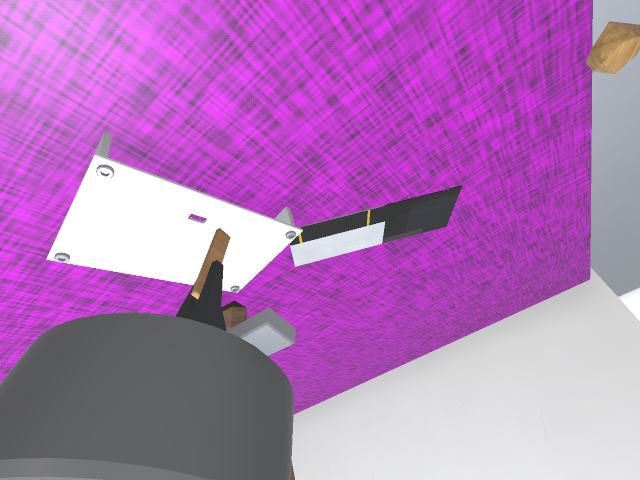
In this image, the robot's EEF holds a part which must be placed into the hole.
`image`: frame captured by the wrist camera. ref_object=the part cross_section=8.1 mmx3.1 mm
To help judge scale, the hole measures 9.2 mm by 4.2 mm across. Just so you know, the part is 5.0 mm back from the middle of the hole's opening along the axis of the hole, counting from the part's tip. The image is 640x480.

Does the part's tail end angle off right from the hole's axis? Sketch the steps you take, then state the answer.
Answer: Tip at x=223, y=233
20 mm back along its center line: x=214, y=258
If it were straight, that would be at x=227, y=264
The difference has a component of 12.1 px left
At about 2.14 px/mm, that's 12.1 / 2.14 = 5.7 mm
Its tail end leans asin(5.7 / 20) = 17° that way, so its tip points right
Answer: No
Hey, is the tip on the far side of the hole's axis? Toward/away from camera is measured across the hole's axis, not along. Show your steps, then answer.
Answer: Tip at x=223, y=233, hole at x=197, y=218
Gap along the axis ≈ 5.0 mm
Pushed straight in, it lands at x=222, y=226
Its miss has a component of 9.3 px to the far side
Scale that way ≈ 1.28 px/mm
Offset = 9.3 / 1.28 = 7.3 mm
Answer: Yes
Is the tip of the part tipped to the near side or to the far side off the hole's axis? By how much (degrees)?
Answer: Far side, 13°
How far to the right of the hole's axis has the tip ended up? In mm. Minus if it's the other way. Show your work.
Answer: Tip at x=223, y=233, hole at x=197, y=218
Gap along the axis ≈ 5.0 mm
Pushed straight in, it lands at x=222, y=226
Its miss has a component of 24.2 px right
Scale that way ≈ 2.0 px/mm
Offset = 24.2 / 2.0 = 12.1 mm
Answer: 12.1
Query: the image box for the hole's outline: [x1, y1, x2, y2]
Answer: [187, 213, 208, 223]
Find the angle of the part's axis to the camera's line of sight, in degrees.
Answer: 39°
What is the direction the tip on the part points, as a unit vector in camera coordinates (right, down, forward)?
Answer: [0.00, -0.60, 0.80]
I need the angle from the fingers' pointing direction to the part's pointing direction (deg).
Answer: 0°
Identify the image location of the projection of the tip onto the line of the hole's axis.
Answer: x=198, y=226
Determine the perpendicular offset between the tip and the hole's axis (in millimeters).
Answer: 14.1 mm
